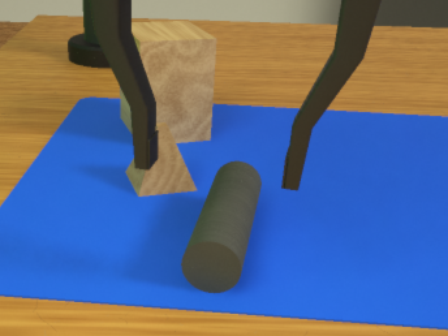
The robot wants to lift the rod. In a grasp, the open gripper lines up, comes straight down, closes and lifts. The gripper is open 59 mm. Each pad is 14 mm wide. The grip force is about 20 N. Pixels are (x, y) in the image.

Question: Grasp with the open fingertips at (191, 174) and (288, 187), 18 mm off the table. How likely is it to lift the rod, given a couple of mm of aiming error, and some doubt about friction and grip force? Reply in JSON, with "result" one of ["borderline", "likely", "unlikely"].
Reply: {"result": "borderline"}
